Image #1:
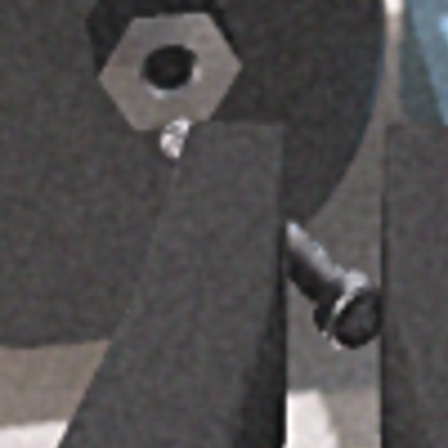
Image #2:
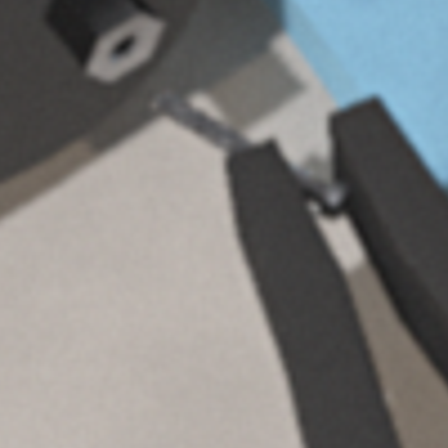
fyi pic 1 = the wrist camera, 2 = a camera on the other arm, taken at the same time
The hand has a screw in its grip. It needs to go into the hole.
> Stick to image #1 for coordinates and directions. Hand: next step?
Tilt the screw's back end 18° left and 4° to the near side, pivoting on its tip. Move the screw 0.08 cm right and 0.07 cm to the near side. Then guide it straight in.

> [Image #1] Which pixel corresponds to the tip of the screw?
[177, 136]

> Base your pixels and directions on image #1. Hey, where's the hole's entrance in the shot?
[170, 71]

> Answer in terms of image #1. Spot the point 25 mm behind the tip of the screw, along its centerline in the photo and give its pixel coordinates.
[354, 313]

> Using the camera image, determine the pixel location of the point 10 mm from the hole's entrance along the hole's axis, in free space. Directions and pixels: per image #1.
[189, 139]

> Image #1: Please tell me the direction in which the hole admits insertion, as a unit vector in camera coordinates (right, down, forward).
[-0.21, -0.32, 0.92]

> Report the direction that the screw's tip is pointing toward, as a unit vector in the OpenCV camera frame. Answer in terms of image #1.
[-0.51, -0.28, 0.81]

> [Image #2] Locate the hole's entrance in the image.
[125, 48]

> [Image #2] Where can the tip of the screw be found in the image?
[160, 100]

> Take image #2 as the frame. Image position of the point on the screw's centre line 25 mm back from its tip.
[336, 203]

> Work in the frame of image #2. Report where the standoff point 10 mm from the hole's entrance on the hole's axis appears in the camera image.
[174, 105]

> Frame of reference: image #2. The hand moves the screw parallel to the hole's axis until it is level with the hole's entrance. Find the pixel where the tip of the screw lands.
[122, 54]

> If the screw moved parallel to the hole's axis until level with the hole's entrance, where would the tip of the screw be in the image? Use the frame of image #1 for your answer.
[162, 82]
